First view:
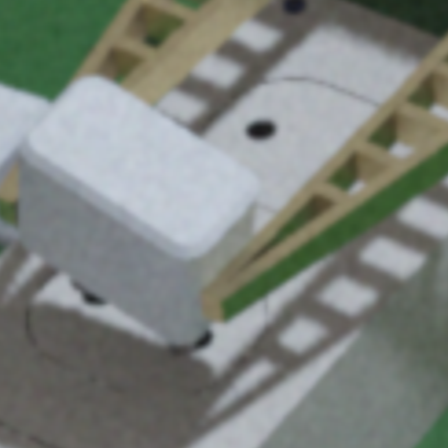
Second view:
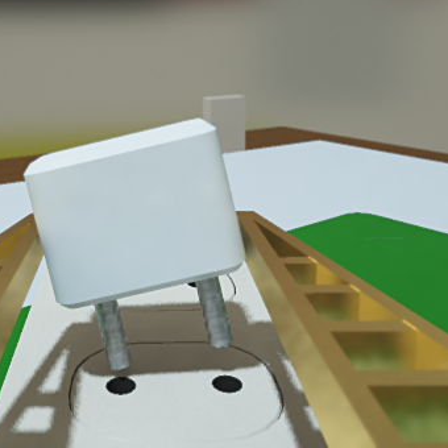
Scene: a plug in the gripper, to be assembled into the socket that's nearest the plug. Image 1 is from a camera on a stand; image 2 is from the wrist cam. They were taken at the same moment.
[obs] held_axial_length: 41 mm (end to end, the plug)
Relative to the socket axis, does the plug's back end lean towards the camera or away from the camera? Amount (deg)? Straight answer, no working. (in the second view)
4 degrees away
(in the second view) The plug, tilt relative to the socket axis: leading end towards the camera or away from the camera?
towards
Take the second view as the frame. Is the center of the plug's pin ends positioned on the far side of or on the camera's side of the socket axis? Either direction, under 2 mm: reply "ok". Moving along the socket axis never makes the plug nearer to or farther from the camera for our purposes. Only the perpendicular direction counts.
far side
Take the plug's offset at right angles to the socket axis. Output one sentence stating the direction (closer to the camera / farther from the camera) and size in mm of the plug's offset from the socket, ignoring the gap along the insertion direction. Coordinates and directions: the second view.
The plug is 3.5 mm farther from the camera.
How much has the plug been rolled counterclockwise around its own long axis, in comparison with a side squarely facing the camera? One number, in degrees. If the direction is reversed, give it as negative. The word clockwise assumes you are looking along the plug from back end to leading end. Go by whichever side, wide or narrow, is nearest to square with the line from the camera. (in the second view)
-4
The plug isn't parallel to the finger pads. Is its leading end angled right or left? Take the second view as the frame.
right
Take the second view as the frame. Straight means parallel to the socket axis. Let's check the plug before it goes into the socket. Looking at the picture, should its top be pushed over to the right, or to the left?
Right
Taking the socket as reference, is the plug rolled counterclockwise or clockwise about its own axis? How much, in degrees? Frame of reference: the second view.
1 degree clockwise
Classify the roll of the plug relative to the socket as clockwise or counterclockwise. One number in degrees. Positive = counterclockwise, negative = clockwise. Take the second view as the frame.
-1
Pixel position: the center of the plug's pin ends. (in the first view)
(131, 314)
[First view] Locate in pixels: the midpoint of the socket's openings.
(147, 316)
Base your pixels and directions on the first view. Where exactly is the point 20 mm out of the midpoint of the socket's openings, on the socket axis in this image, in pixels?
(134, 223)
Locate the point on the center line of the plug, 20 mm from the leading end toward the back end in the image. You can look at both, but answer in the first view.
(135, 240)
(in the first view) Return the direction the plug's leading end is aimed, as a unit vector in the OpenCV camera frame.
[-0.14, 0.69, 0.71]
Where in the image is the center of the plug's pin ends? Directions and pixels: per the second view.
(171, 354)
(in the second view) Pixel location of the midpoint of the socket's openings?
(174, 384)
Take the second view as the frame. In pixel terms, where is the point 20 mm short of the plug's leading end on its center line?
(146, 250)
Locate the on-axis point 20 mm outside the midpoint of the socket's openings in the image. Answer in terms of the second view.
(173, 278)
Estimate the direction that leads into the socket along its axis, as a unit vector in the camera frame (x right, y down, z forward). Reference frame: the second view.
[0.01, 0.99, 0.15]
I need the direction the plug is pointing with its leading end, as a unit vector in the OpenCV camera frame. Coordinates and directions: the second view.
[0.24, 0.97, 0.06]
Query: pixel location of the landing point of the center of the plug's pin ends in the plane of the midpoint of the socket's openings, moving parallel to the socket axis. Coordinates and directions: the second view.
(171, 373)
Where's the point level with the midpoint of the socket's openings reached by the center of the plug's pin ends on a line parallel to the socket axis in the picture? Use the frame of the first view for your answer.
(133, 331)
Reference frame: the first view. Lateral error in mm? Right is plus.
-2.3 mm
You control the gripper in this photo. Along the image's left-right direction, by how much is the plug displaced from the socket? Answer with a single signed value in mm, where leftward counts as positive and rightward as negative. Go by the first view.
+2.3 mm
